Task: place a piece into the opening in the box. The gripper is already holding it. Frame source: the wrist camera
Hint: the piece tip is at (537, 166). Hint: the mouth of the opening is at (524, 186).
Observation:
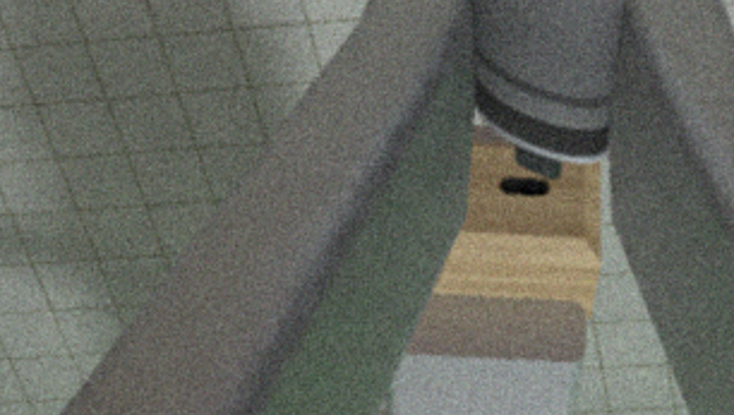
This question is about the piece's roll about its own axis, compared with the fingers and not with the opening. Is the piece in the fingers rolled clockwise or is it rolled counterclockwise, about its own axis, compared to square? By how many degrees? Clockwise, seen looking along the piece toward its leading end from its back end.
Clockwise, 25°
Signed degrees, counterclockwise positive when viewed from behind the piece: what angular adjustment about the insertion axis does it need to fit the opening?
+25
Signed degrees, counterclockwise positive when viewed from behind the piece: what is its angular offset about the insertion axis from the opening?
-25
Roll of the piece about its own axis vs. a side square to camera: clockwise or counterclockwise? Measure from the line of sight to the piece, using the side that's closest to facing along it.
Clockwise
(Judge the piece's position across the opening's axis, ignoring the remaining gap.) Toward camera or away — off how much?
11.8 mm toward the camera.
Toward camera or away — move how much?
11.8 mm away from the camera.
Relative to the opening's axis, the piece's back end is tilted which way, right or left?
Left
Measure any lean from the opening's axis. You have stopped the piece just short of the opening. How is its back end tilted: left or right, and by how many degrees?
Left, 2°
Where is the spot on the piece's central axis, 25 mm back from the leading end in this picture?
(545, 27)
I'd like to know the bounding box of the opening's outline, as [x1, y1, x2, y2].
[499, 176, 549, 196]
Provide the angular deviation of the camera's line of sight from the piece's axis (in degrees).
31°
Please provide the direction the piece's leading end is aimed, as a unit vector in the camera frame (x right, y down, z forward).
[-0.02, 0.65, 0.76]
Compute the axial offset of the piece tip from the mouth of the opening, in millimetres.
24.5 mm
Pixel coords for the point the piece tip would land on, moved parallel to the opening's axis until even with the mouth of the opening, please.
(524, 275)
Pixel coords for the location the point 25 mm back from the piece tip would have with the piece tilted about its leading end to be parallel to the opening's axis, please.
(555, 28)
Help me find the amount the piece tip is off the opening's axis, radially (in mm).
11.8 mm
